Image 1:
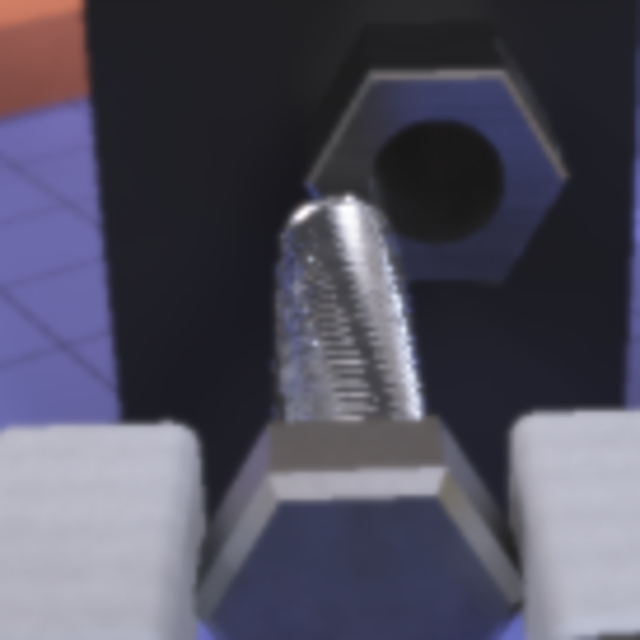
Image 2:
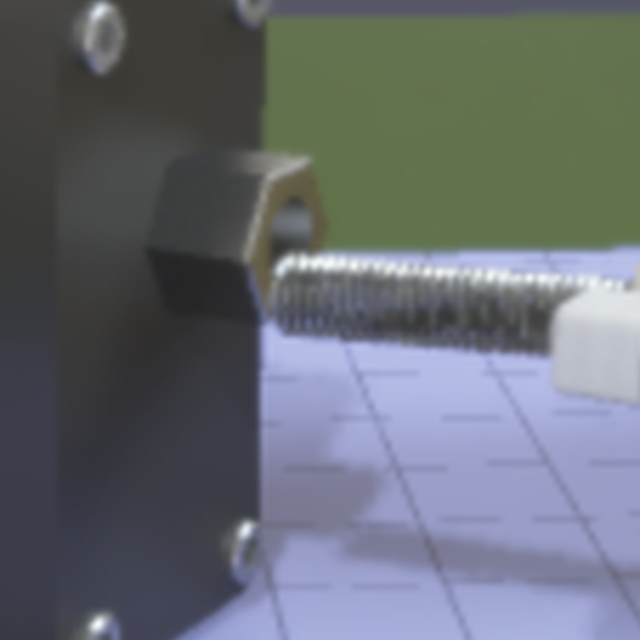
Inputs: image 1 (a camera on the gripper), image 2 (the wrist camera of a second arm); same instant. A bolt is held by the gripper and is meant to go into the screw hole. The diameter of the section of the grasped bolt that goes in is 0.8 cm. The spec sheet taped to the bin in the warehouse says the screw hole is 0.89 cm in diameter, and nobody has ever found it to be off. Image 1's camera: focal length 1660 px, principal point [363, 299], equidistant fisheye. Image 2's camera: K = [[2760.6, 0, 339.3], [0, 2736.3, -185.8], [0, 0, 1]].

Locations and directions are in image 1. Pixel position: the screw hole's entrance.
[437, 182]
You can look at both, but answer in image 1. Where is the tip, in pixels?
[339, 253]
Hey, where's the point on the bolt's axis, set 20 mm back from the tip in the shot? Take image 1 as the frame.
[347, 384]
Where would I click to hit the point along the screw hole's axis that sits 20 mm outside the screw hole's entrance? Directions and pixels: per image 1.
[459, 319]
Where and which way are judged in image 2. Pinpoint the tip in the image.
[287, 296]
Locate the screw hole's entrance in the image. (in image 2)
[290, 241]
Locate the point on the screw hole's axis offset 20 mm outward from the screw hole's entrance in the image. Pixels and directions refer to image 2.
[476, 268]
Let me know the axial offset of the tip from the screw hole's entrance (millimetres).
3.3
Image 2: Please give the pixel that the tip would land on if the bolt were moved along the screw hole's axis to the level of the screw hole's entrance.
[257, 291]
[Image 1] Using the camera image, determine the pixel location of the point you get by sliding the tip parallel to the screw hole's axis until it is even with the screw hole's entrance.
[339, 233]
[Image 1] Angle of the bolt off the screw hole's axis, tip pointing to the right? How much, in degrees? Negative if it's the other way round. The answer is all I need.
-1
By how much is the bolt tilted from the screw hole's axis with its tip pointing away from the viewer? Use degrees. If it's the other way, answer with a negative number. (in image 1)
4
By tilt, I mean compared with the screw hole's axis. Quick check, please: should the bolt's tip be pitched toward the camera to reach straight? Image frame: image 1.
Yes
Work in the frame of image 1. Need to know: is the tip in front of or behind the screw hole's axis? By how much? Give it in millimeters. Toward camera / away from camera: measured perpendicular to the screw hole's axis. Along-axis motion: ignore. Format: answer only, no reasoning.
3.0 mm behind
